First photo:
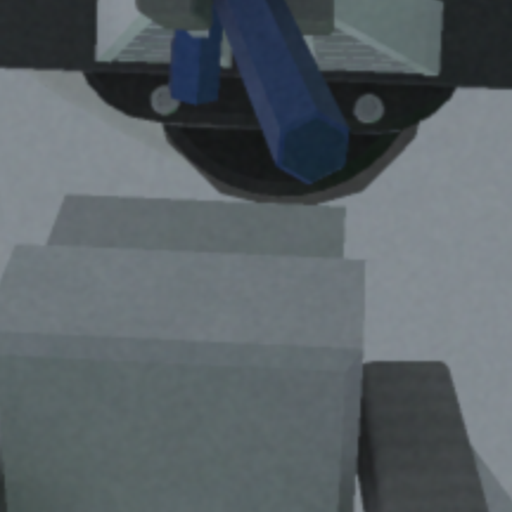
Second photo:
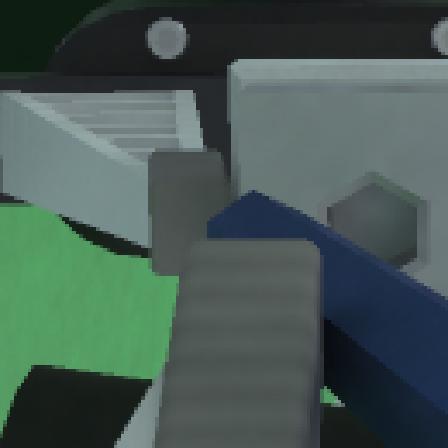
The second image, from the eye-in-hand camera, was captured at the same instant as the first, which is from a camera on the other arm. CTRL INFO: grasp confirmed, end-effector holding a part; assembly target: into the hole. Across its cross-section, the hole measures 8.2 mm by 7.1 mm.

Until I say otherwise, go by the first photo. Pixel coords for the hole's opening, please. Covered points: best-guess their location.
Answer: [205, 328]

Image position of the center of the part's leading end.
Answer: [313, 149]

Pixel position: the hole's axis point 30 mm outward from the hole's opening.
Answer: [235, 168]

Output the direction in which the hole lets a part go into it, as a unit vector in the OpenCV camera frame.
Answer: [-0.06, 0.54, -0.84]

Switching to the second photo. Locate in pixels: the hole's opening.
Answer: [372, 234]

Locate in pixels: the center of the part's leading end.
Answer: [255, 244]

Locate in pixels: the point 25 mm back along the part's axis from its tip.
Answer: [325, 296]

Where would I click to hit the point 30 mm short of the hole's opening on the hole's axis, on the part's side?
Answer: [365, 293]

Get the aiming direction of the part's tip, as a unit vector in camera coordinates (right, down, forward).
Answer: [-0.28, -0.09, 0.96]

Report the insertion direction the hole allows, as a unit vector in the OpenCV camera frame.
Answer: [-0.06, -0.11, 0.99]

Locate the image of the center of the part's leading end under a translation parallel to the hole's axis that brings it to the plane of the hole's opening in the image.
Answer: [279, 195]

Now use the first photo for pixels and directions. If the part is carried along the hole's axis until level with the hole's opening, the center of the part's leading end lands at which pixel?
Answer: [300, 298]

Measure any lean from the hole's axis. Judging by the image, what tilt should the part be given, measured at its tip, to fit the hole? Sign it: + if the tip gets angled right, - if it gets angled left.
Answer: -13°

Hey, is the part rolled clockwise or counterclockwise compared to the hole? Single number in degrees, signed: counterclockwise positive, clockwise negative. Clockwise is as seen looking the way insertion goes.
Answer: 4

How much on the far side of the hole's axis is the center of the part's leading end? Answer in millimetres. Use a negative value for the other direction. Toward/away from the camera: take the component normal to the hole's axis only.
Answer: -3.9

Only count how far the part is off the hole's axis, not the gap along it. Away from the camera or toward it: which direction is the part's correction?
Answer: Away from the camera.

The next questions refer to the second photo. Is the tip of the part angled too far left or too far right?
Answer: Too far left

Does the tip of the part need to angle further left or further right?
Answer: Further right
